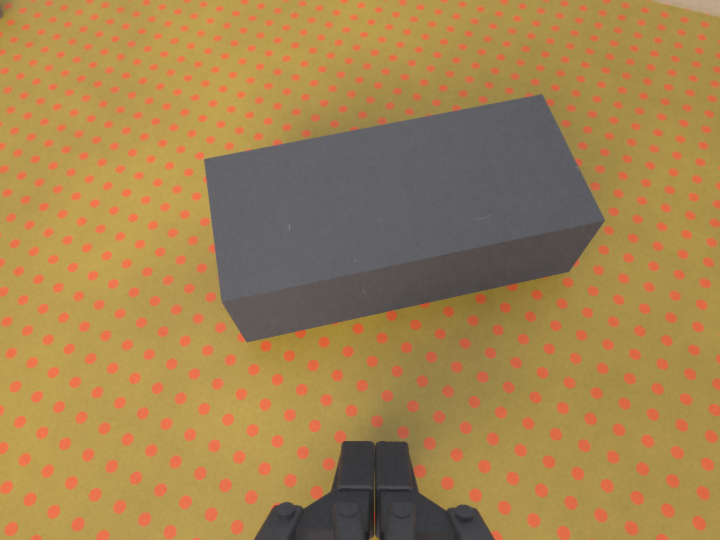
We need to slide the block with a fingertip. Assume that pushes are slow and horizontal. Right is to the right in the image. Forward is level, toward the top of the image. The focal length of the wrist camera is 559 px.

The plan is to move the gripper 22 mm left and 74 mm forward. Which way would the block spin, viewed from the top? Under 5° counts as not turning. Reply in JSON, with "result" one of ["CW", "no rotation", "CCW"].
{"result": "CW"}

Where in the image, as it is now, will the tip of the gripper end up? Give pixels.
(309, 246)

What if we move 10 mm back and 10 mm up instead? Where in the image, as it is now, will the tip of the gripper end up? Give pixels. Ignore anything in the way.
(375, 499)
